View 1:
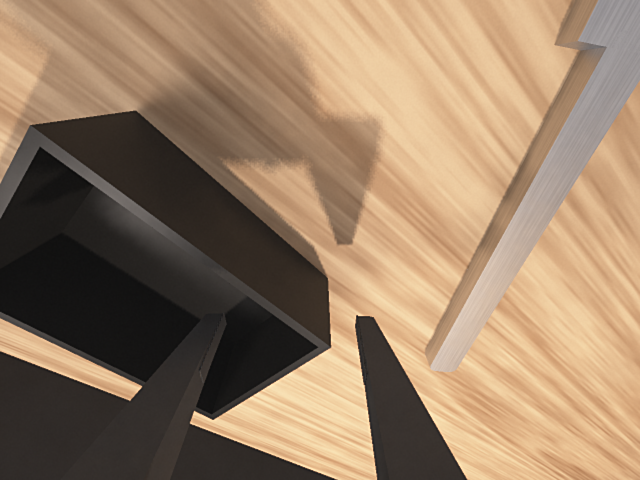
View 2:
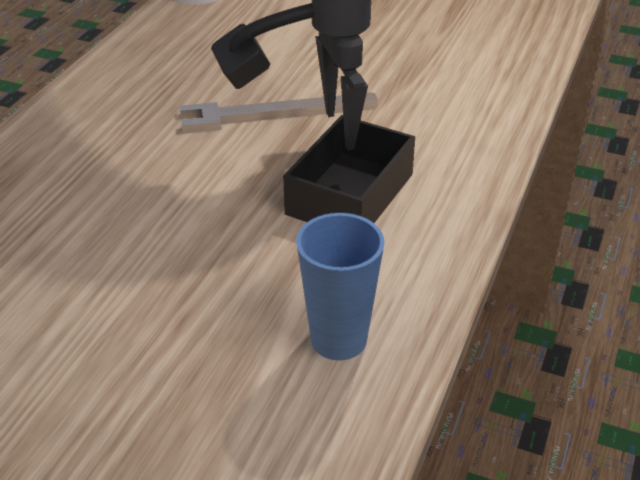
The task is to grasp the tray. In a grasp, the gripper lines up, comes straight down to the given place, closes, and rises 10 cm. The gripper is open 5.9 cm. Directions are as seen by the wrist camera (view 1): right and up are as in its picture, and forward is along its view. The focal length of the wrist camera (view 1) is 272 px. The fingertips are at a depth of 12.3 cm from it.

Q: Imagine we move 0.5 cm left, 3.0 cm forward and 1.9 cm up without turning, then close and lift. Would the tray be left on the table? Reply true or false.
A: false
